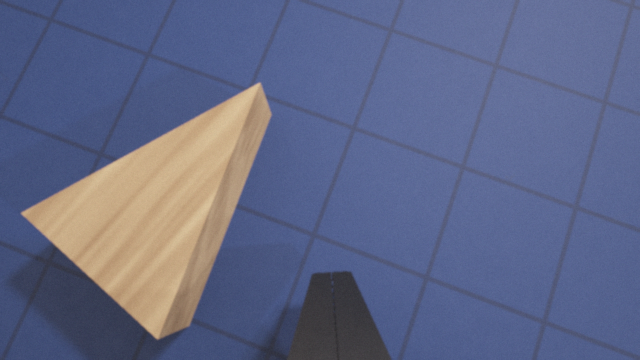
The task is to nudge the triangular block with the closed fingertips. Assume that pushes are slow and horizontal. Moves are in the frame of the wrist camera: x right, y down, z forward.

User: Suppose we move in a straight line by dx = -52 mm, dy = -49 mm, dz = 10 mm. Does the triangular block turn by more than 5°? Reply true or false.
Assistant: true
